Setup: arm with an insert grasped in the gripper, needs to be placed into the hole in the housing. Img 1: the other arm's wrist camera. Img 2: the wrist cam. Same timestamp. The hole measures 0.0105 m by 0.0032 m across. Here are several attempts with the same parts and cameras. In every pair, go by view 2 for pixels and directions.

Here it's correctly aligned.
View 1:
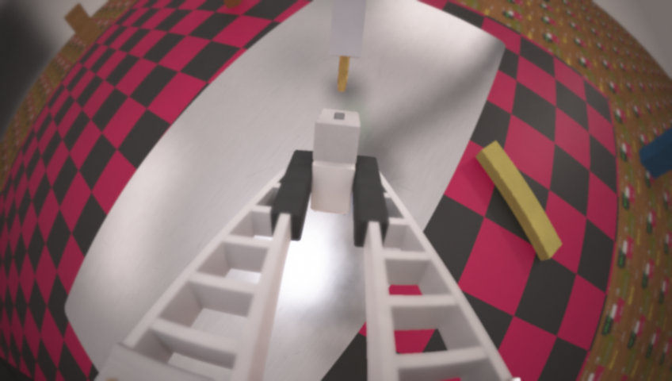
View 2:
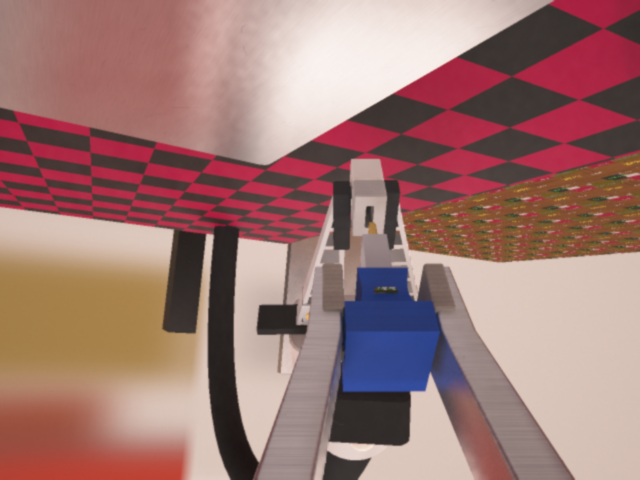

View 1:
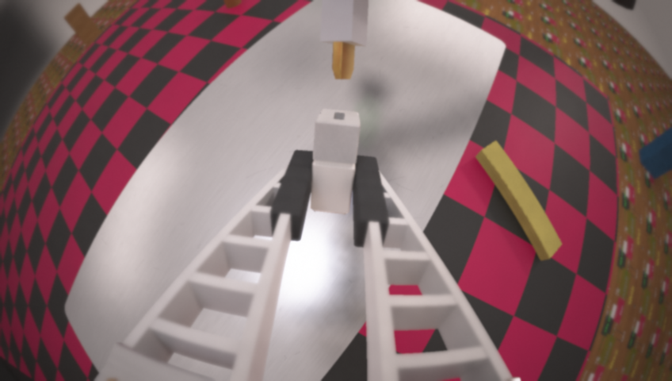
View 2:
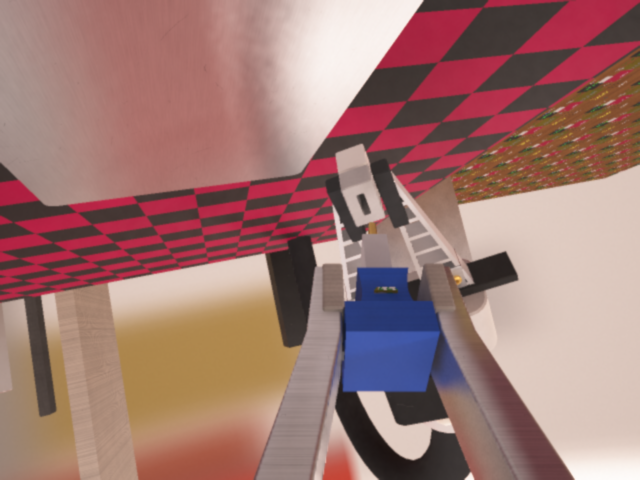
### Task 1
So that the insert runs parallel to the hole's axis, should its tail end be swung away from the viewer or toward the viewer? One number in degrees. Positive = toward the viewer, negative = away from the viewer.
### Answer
-1
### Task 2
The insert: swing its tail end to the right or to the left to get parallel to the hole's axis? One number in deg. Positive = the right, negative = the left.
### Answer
3
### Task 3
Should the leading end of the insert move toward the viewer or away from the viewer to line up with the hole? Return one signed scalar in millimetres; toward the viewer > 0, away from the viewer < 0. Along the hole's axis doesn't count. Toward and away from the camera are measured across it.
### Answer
4
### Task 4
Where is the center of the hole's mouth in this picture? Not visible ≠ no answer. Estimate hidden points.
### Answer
(363, 204)
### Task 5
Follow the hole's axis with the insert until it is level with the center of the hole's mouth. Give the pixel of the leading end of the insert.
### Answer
(366, 211)
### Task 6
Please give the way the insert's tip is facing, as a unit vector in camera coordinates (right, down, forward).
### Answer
[0.00, -0.64, 0.77]

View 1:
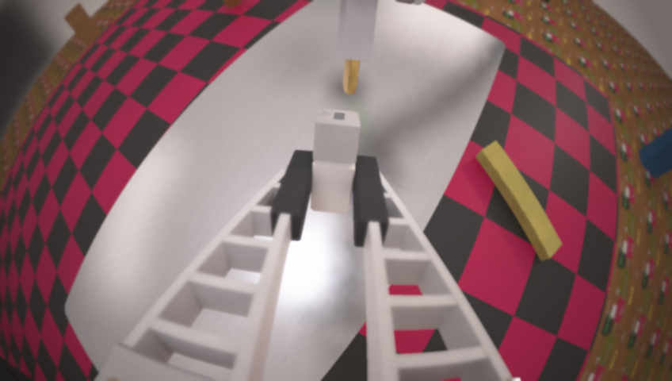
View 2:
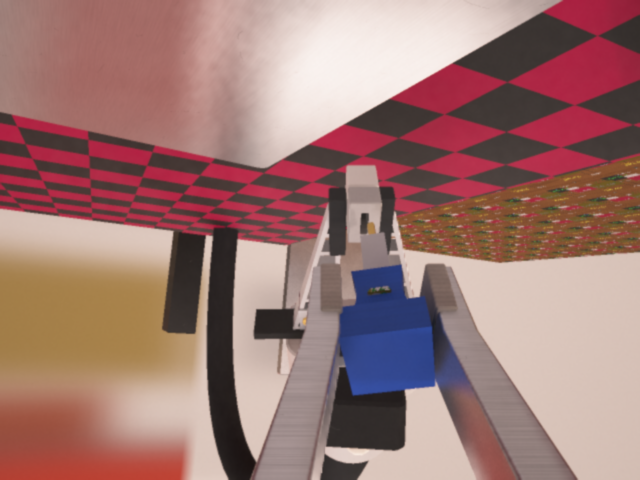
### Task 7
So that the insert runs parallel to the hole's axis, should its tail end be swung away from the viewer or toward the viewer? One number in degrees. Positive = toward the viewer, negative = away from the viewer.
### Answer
0
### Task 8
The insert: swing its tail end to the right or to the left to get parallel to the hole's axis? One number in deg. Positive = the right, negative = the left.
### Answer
0
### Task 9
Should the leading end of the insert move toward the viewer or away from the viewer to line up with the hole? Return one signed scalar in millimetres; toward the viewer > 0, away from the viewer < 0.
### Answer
-2
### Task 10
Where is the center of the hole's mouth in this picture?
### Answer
(364, 223)
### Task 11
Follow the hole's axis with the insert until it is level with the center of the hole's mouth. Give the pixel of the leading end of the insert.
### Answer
(370, 218)
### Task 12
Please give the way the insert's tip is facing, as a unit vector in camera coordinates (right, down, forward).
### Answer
[0.00, -0.64, 0.77]
